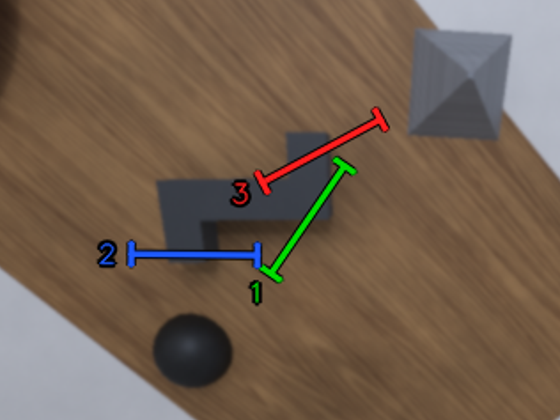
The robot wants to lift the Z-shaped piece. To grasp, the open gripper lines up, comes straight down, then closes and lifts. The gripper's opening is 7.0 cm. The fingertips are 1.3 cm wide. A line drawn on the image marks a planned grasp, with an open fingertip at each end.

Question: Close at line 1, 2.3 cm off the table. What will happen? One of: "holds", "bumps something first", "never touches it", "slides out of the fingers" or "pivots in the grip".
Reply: slides out of the fingers
